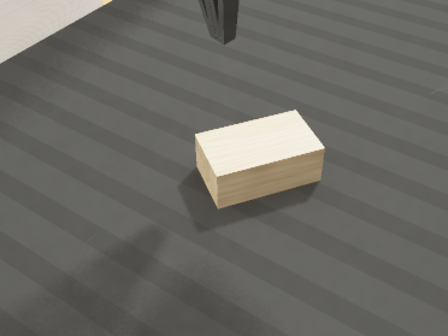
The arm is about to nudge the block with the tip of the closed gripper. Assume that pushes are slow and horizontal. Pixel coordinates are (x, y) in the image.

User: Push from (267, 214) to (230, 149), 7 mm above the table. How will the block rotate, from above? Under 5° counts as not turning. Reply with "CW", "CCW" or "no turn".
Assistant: CW
